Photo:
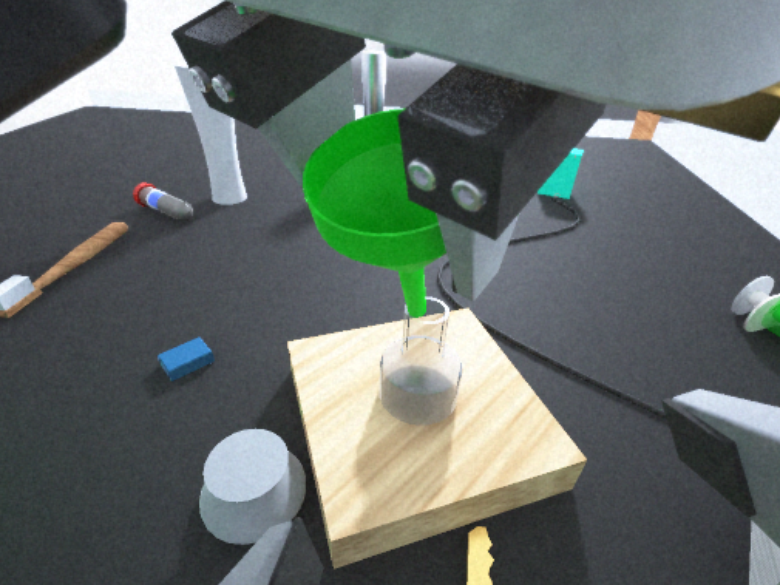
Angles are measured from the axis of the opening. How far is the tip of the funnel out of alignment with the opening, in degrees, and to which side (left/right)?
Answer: 7 degrees, right
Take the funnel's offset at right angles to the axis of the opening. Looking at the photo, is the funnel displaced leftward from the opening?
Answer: Yes
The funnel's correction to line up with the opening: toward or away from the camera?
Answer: Away
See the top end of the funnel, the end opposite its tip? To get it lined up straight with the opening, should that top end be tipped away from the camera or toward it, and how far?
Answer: Away from the camera, 21 degrees.
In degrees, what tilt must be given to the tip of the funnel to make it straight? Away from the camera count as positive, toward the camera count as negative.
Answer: -21°
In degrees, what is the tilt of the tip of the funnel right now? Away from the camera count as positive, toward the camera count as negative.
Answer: +21°
